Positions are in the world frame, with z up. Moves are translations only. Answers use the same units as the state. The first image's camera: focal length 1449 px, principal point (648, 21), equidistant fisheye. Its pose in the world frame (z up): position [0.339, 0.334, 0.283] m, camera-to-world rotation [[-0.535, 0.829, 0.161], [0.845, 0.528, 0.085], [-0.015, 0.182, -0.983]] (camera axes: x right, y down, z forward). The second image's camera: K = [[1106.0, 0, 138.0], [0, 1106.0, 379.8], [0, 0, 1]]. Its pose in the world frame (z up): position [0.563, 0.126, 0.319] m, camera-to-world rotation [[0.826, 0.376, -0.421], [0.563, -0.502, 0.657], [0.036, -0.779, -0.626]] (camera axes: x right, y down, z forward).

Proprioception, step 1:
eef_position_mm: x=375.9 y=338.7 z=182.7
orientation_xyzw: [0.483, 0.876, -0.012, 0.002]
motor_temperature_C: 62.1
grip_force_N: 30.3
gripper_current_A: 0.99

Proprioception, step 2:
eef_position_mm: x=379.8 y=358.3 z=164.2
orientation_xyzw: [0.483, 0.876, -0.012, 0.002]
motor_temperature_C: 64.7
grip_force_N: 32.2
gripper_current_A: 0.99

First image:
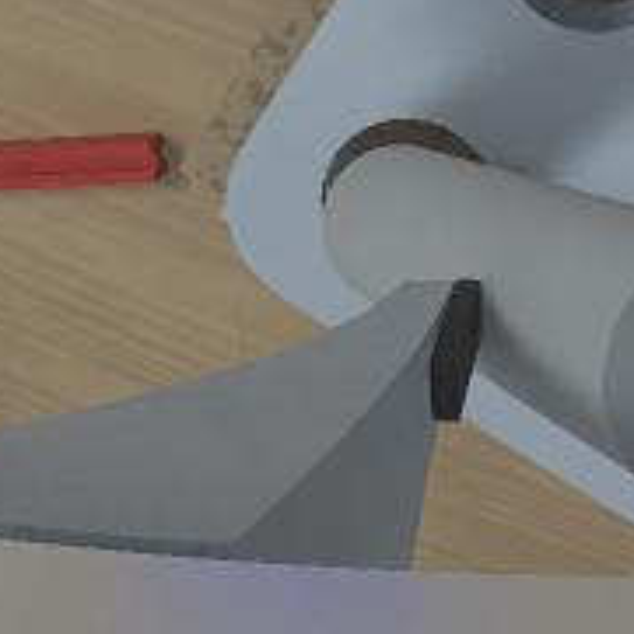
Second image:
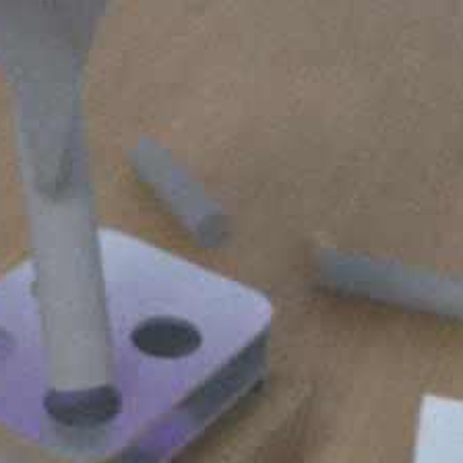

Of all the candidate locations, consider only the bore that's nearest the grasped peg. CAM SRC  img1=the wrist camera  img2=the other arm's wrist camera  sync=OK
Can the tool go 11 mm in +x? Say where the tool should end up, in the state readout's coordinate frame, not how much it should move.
x=390.8 y=358.3 z=164.2
